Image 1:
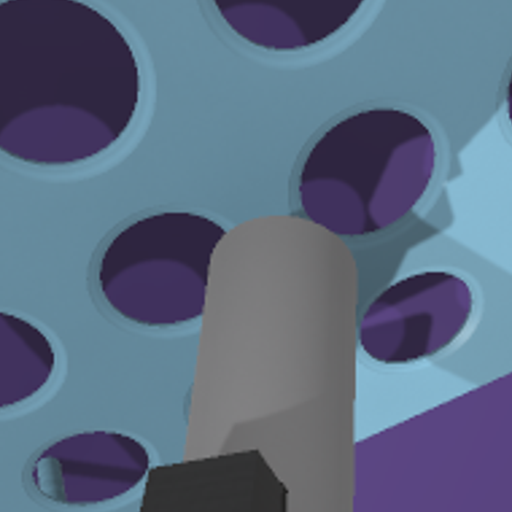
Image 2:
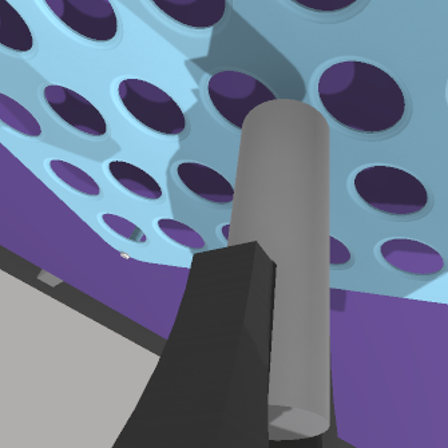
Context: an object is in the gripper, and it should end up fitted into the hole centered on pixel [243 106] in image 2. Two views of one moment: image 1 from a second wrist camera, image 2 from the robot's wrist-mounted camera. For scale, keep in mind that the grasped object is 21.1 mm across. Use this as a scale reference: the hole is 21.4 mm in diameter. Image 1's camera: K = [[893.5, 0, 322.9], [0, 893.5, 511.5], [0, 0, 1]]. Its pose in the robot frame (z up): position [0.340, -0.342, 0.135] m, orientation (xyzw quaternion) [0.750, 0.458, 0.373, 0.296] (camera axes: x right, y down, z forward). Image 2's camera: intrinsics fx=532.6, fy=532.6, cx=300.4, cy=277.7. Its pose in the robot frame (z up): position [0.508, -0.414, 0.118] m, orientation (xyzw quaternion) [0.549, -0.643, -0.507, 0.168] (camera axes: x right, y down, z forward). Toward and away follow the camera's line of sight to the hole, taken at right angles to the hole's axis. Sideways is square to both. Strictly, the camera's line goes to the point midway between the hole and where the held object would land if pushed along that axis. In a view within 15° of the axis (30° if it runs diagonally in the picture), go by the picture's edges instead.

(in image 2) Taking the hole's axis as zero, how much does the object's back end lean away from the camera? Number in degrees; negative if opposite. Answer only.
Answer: -11
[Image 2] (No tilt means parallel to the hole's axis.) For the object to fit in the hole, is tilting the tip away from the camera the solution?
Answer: No
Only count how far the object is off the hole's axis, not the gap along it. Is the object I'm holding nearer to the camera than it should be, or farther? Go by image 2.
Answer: It's nearer than it should be.
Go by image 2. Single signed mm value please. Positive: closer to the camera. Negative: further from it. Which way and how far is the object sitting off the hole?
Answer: 11.8
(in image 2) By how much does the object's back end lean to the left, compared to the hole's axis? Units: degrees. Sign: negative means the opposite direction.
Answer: -15
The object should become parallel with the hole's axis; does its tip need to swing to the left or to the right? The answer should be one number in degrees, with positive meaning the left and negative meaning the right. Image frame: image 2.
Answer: -15
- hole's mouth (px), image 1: [370, 180]
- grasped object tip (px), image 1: [283, 274]
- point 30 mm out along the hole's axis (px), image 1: [443, 315]
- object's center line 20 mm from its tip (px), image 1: [275, 382]
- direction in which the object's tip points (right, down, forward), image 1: [0.03, -0.85, 0.52]
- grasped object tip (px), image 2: [285, 134]
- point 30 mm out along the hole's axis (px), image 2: [194, 194]
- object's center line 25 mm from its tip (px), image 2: [280, 217]
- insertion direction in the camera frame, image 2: [0.34, -0.84, 0.43]
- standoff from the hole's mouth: 10.3 mm
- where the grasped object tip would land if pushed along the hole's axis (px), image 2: [300, 104]
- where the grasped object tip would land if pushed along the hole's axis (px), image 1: [265, 230]
